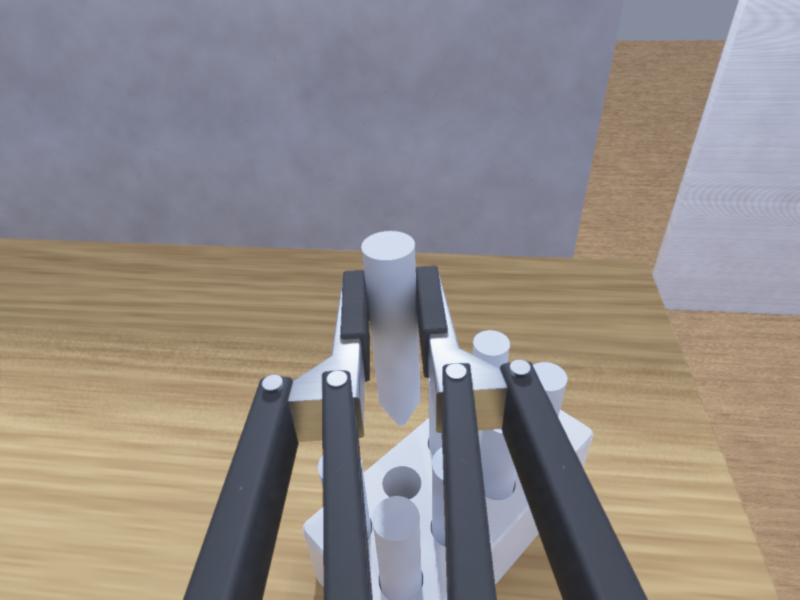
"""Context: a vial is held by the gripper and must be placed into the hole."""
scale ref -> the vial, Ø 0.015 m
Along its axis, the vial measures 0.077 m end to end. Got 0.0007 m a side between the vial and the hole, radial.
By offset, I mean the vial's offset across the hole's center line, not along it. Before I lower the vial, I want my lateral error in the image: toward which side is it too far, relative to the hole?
The right.
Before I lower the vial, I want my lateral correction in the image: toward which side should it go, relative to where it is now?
The left.
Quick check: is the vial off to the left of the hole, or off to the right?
It's off to the right.
